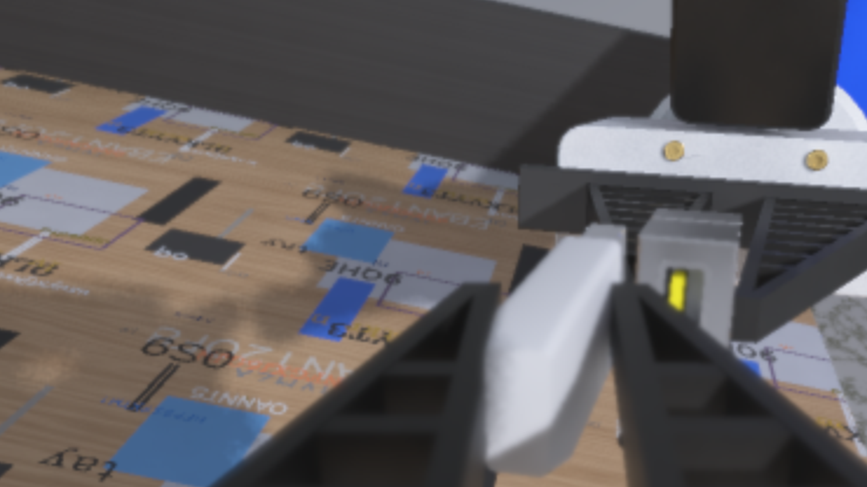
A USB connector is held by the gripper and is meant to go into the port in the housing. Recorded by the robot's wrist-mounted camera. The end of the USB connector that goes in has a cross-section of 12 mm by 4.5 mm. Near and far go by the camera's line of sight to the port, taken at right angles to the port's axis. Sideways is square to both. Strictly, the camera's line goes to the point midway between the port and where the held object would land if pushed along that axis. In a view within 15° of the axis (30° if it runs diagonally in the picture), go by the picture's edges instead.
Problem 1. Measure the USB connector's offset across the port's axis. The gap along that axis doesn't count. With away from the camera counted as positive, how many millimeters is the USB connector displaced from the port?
-1 mm
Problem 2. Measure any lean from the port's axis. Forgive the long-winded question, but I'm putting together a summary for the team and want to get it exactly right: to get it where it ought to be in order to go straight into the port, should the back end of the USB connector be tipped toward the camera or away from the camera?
Toward
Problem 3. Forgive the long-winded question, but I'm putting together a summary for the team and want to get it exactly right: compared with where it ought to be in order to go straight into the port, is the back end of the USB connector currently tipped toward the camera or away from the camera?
Away
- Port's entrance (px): [681, 316]
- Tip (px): [606, 271]
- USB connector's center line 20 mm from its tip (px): [574, 322]
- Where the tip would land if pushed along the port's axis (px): [607, 270]
